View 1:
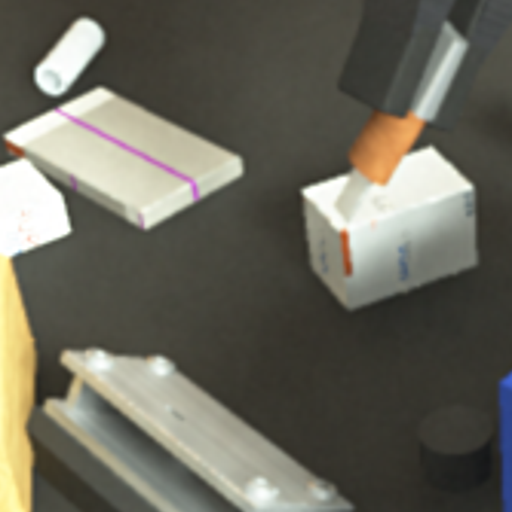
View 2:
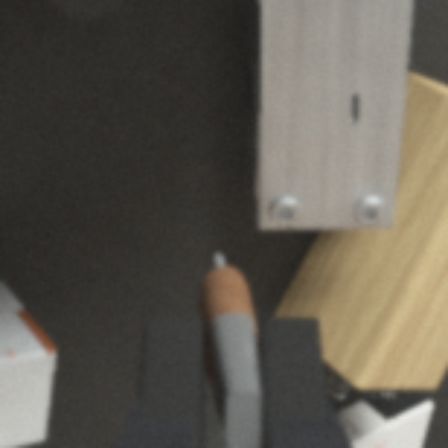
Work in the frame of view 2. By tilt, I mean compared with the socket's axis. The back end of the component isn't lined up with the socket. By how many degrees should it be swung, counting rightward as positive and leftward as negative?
-6°
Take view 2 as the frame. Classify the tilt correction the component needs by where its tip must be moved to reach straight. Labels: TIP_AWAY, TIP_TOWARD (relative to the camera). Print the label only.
TIP_TOWARD
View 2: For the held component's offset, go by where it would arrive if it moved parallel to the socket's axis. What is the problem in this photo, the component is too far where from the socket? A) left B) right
A
